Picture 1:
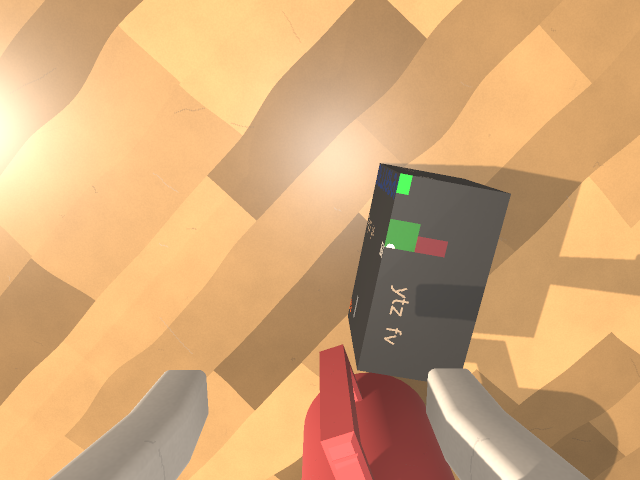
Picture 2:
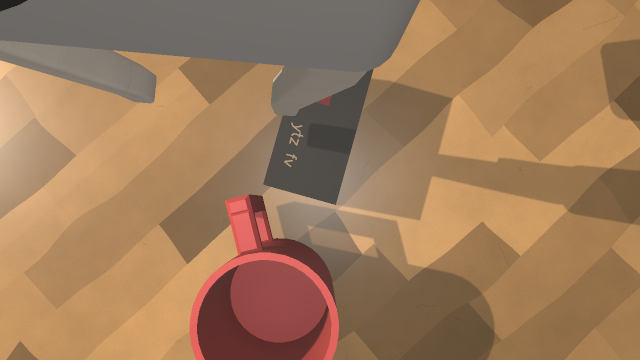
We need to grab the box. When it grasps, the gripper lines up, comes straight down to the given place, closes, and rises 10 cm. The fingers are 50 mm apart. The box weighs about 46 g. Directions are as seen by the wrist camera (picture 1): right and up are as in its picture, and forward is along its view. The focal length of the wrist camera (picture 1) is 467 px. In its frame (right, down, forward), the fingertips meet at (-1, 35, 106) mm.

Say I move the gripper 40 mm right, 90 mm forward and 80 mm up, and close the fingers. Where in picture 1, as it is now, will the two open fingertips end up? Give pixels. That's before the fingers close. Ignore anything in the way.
(353, 134) and (471, 134)

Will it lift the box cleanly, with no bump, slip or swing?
No.

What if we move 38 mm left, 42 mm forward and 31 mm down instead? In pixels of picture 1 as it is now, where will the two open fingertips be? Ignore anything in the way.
(120, 446) and (277, 445)

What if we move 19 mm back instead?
(182, 428) and (450, 426)

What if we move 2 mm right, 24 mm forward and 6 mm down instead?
(235, 388) and (413, 387)

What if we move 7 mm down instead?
(207, 426) and (426, 424)
